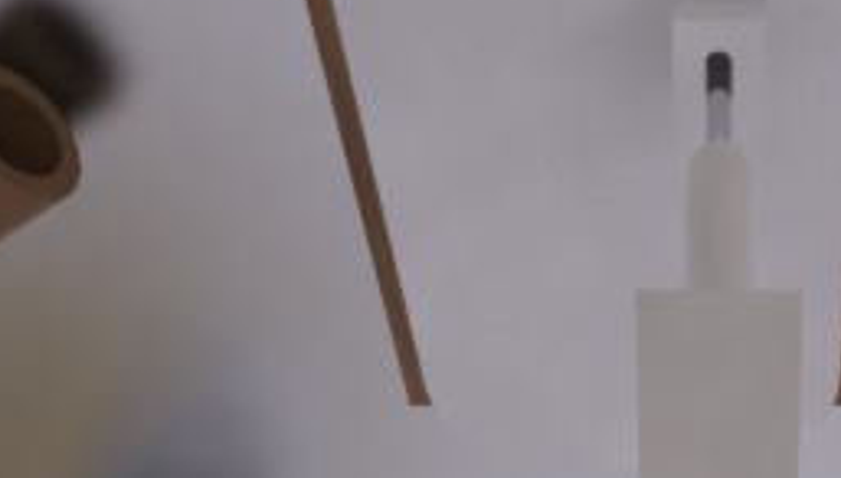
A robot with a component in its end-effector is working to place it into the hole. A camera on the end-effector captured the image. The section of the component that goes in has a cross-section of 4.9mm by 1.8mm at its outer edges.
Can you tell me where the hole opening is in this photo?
(719, 82)
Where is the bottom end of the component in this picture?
(719, 118)
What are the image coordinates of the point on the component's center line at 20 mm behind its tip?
(718, 299)
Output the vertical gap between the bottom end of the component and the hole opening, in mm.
5
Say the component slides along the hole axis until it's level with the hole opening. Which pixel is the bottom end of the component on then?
(719, 82)
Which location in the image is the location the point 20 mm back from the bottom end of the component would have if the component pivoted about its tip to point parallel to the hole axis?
(718, 299)
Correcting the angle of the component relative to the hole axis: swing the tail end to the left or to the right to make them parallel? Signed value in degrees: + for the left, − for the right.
0.0
